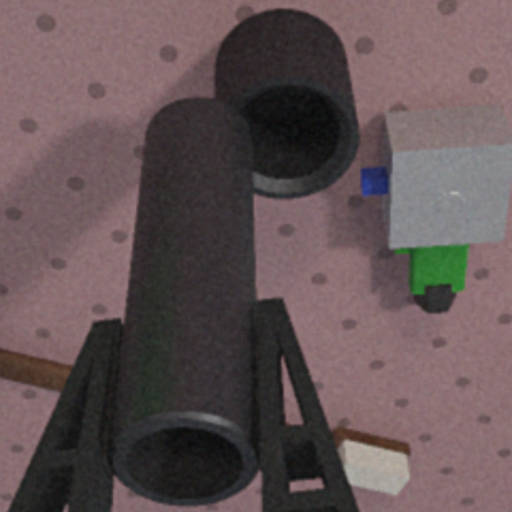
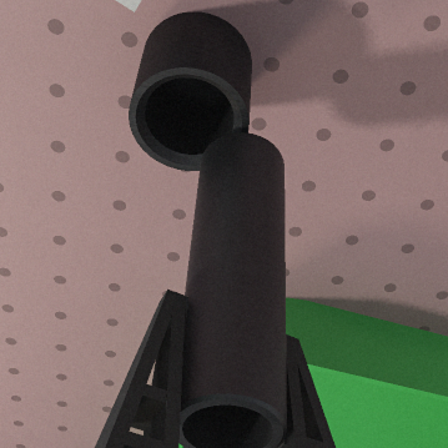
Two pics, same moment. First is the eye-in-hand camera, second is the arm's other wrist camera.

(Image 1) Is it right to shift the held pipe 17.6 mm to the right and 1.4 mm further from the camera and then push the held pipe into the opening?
Yes. It's already straight, so go ahead.
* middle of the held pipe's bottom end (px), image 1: [198, 143]
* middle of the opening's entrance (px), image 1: [286, 141]
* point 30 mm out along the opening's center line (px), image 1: [293, 236]
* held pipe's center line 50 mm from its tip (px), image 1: [190, 320]
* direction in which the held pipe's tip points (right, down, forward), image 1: [0.01, -0.68, 0.74]
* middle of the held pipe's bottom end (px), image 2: [242, 168]
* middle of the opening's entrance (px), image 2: [189, 122]
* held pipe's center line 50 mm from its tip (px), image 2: [234, 314]
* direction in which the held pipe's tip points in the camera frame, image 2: [0.02, -0.72, 0.69]
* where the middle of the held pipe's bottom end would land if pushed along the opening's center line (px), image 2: [242, 163]
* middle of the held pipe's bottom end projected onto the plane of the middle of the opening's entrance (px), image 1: [198, 137]
